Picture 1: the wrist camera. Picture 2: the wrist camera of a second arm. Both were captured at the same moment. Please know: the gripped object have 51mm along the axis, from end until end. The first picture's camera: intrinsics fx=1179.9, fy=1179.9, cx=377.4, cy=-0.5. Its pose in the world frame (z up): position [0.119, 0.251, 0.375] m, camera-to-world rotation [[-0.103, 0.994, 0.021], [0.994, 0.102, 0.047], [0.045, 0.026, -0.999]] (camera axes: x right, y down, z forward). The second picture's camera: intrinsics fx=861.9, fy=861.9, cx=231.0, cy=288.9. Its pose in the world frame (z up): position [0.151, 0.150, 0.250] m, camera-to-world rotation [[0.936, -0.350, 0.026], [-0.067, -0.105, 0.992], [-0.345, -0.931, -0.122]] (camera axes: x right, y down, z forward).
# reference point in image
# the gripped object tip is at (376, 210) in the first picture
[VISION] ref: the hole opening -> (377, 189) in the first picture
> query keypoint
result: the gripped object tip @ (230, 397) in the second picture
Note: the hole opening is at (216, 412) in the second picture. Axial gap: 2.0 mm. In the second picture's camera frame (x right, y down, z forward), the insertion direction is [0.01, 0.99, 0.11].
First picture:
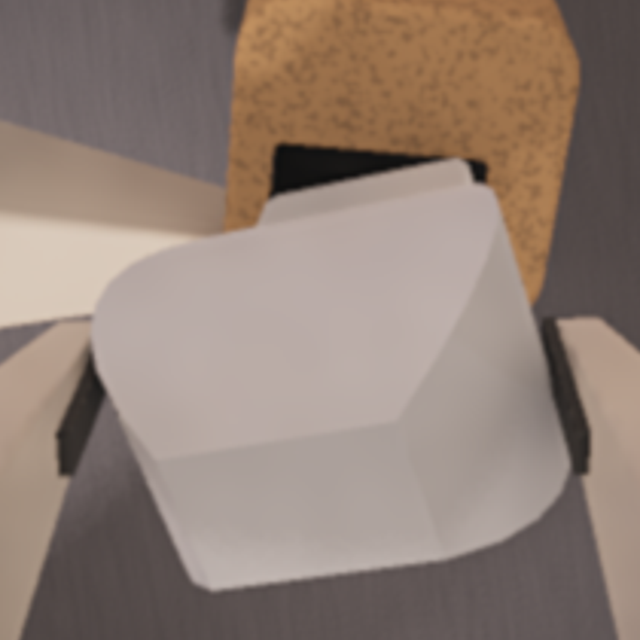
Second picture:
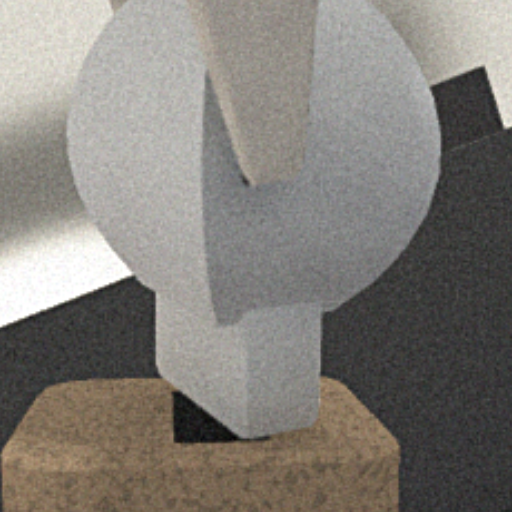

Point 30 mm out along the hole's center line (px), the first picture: (379, 333)
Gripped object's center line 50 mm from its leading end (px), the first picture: (303, 497)
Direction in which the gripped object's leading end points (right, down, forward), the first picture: [0.13, -0.35, 0.93]
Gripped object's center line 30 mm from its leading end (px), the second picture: (232, 167)
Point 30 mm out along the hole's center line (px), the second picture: (213, 182)
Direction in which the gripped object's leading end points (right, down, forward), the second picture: [-0.01, 0.97, 0.24]
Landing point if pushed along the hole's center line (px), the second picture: (231, 412)
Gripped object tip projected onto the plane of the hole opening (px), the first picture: (376, 202)
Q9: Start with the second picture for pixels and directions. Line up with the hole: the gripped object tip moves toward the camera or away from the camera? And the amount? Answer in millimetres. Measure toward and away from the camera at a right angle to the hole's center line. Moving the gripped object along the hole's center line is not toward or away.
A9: 0 mm
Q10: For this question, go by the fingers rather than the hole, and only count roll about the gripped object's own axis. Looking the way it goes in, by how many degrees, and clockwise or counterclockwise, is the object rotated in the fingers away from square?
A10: It's rotated 17° counterclockwise away from square.
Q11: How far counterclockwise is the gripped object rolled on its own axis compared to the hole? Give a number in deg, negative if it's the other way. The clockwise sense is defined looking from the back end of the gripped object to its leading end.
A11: 23
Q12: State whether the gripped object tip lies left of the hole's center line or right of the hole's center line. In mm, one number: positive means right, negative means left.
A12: 2
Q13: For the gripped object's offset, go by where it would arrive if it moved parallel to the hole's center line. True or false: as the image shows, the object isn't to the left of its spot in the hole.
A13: True
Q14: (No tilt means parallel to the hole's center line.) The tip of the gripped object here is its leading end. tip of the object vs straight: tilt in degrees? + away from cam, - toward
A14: +8°
